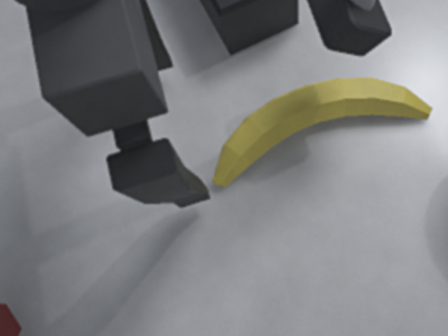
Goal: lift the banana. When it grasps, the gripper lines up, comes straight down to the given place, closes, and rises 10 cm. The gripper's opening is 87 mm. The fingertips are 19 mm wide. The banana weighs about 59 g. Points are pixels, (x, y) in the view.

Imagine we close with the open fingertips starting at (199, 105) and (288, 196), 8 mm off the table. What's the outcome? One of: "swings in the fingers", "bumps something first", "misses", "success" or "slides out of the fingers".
success
